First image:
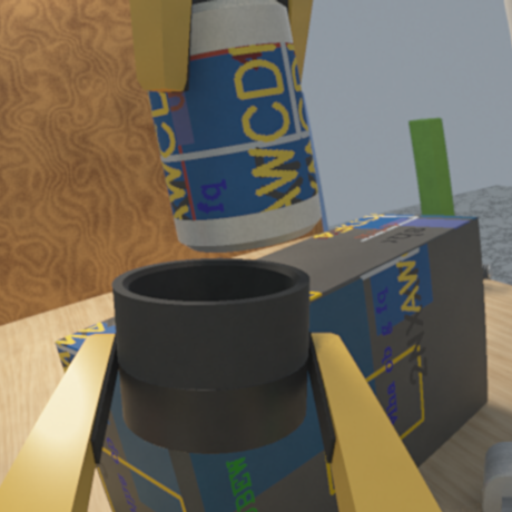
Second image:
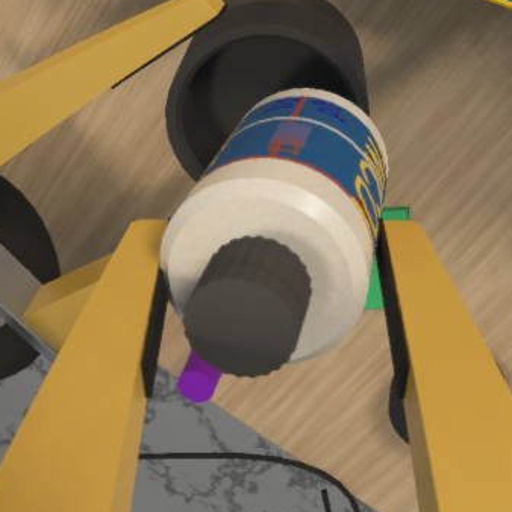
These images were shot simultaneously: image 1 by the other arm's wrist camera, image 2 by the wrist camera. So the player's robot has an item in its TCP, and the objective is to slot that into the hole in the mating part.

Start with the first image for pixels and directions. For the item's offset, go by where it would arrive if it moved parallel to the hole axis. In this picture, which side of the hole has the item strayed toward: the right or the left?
It has strayed toward the right.
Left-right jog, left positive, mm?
8.7 mm
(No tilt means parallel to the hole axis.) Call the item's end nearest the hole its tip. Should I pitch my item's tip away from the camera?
No.
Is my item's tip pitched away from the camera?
Yes.
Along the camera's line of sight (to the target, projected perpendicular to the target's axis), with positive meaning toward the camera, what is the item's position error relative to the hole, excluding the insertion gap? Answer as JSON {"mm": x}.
{"mm": -4.7}
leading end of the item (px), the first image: [251, 234]
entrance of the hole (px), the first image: [210, 277]
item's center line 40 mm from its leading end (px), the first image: [216, 49]
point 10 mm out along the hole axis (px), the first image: [209, 230]
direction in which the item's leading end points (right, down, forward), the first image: [0.19, 0.91, 0.36]
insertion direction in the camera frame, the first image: [0.03, 0.95, 0.32]
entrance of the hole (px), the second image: [266, 122]
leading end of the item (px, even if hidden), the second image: [309, 162]
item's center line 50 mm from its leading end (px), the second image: [255, 291]
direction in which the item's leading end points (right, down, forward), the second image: [0.18, -0.44, 0.88]
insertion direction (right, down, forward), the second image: [0.05, -0.53, 0.84]
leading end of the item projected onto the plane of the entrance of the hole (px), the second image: [310, 143]
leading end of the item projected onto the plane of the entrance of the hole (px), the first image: [251, 272]
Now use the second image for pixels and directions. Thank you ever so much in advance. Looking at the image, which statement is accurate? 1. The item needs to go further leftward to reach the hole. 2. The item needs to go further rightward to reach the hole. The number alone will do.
1
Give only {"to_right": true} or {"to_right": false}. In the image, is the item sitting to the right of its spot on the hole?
{"to_right": true}
